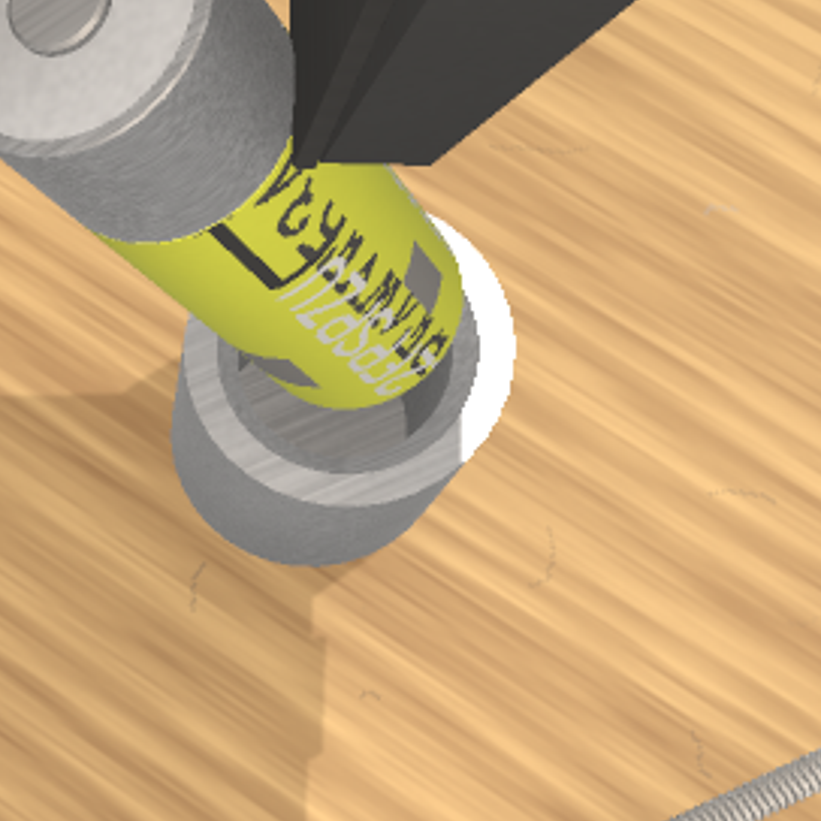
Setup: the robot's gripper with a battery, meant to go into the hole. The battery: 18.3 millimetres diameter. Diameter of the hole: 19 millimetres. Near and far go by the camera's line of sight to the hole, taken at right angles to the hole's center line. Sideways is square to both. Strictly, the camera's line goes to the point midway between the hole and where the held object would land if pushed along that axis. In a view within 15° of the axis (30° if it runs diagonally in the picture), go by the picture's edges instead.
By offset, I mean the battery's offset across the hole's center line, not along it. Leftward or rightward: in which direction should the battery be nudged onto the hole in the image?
Rightward

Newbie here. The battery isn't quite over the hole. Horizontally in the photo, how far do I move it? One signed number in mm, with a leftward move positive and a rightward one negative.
-0.7 mm

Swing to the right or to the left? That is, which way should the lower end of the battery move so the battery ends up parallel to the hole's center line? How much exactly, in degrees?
Left, 20°

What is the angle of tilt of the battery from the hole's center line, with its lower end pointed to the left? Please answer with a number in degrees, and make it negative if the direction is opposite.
-20

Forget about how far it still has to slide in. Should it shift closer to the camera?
Yes

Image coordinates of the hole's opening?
x=347, y=349

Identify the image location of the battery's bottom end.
x=356, y=307

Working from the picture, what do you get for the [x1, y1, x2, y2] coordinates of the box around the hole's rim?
[239, 247, 456, 452]

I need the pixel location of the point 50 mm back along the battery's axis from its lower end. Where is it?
x=152, y=98

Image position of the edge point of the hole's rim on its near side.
x=305, y=444

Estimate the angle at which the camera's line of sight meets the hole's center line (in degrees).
17°

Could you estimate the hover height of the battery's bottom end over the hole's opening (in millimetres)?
6.5 mm

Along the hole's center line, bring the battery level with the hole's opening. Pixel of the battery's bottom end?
x=347, y=328

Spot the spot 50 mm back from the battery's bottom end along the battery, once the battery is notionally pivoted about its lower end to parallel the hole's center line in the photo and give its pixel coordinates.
x=457, y=73

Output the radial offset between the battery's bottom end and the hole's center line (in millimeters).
1.9 mm
